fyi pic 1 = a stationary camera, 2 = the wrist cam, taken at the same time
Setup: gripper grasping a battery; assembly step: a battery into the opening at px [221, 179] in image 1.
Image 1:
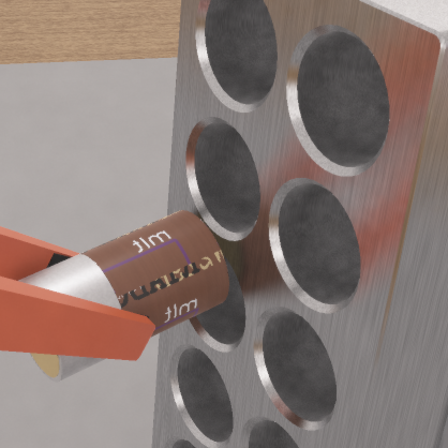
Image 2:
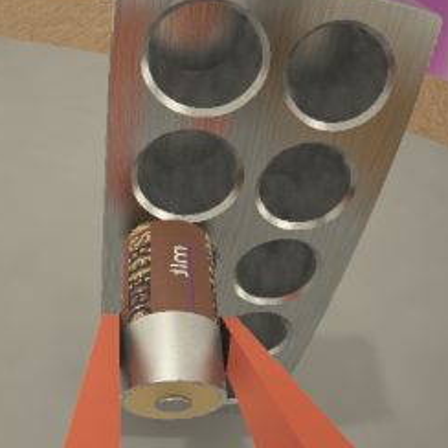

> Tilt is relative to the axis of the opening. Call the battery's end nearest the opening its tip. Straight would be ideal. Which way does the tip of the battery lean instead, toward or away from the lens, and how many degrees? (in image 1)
Toward the lens, 5°
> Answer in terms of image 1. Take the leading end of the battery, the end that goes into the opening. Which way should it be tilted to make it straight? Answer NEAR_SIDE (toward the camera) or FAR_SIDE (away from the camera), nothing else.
FAR_SIDE
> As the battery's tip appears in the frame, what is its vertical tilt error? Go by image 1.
Tip tilted up
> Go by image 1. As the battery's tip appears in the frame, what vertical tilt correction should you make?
Tip tilted down
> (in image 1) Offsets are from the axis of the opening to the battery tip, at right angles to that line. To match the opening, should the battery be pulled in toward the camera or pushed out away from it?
Pulled in
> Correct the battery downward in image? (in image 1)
No
